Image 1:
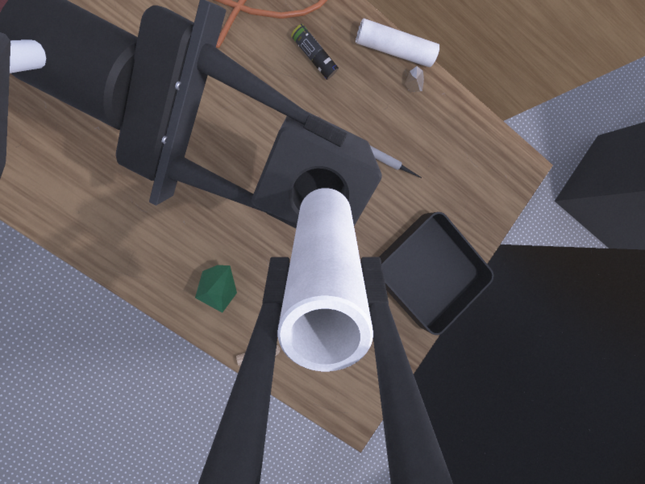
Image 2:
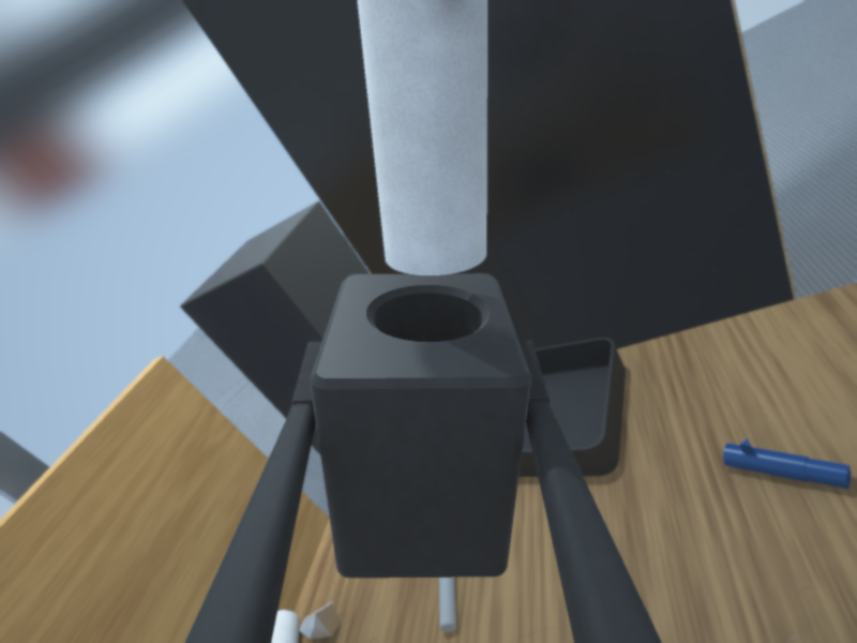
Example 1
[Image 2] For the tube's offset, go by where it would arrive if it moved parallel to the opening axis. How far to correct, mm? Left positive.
2.2 mm

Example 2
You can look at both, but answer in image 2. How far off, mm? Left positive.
-2.2 mm

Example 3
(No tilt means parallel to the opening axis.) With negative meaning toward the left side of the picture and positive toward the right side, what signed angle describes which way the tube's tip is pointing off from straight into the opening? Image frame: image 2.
+3.3°

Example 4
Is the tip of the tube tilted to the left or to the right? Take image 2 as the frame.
The tip is tilted to the right.

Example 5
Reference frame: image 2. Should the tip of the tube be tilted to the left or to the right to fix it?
The tip should be tilted to the left.

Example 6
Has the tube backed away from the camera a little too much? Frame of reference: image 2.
Yes

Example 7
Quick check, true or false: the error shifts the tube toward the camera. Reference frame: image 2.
False

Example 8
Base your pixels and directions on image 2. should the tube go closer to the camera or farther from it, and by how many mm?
closer to the camera, 5.4 mm

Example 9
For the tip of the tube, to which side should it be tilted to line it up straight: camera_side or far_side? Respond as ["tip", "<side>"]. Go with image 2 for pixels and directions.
["tip", "camera_side"]

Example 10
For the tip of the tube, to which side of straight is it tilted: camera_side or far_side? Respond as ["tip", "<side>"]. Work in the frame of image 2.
["tip", "far_side"]

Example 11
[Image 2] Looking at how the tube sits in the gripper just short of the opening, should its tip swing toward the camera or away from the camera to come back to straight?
Its tip should swing 1.5° toward the camera.
